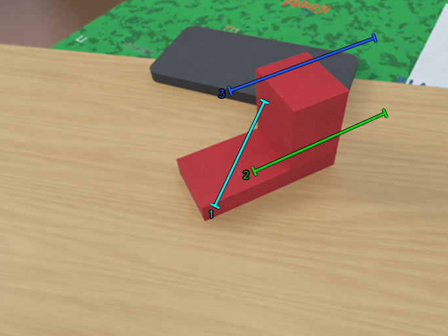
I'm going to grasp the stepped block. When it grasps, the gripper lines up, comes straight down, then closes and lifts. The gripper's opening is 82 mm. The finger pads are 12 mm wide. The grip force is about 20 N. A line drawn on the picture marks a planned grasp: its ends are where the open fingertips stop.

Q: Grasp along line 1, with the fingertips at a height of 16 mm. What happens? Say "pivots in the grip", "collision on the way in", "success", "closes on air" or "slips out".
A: slips out
